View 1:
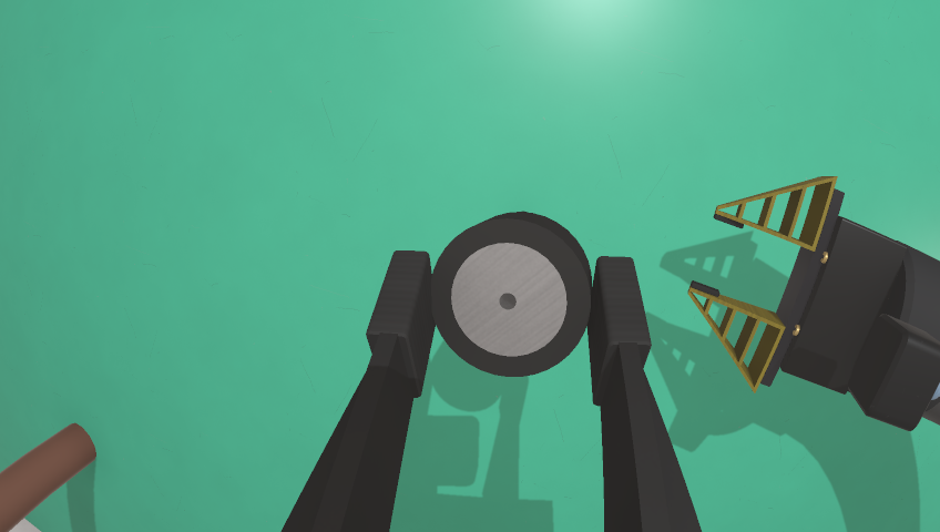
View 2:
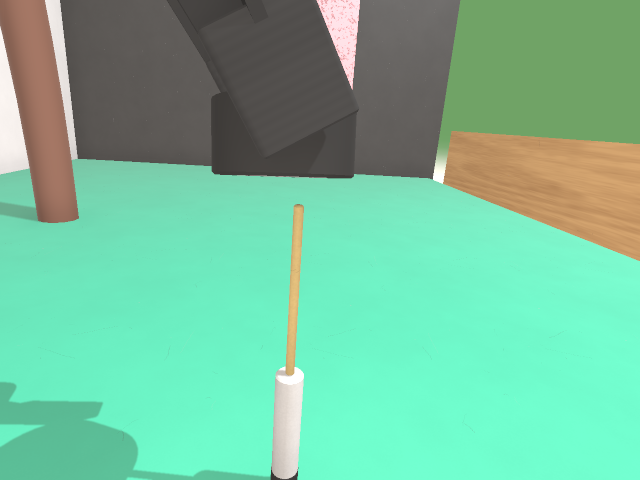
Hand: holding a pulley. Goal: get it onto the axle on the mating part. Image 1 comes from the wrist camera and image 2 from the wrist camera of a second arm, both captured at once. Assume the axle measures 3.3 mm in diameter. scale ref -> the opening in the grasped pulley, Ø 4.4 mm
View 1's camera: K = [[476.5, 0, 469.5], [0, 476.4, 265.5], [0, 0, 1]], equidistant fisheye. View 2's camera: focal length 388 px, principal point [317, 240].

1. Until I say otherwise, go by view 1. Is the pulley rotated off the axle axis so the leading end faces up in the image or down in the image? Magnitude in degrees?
0.1 degrees up
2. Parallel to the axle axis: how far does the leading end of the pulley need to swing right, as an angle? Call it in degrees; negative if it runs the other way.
-8.5
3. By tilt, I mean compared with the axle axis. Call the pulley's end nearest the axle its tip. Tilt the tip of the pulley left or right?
Left
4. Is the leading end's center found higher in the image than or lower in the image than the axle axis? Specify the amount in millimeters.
5 mm lower
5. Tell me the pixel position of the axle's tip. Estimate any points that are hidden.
[521, 260]
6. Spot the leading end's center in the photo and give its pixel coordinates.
[520, 282]
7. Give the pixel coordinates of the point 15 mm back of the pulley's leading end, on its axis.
[511, 295]
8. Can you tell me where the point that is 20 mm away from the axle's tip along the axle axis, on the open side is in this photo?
[520, 274]
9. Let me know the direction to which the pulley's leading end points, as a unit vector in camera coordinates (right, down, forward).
[0.26, -0.19, 0.95]
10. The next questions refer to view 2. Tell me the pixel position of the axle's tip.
[298, 204]
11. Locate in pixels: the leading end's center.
[284, 176]
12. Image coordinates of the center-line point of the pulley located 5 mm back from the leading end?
[284, 159]
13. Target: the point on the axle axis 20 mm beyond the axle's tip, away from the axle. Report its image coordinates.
[302, 138]
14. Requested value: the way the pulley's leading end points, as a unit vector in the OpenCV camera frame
[-0.03, 0.99, 0.15]
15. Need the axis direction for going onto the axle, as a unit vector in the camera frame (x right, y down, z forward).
[-0.07, 0.95, 0.29]
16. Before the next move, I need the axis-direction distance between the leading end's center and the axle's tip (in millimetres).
9
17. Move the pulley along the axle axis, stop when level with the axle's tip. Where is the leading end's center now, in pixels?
[282, 204]
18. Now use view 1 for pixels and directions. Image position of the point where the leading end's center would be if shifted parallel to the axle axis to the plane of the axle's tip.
[521, 276]
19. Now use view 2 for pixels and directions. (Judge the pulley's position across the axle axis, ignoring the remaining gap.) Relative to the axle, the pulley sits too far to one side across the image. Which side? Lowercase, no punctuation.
left
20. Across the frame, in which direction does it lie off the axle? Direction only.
left
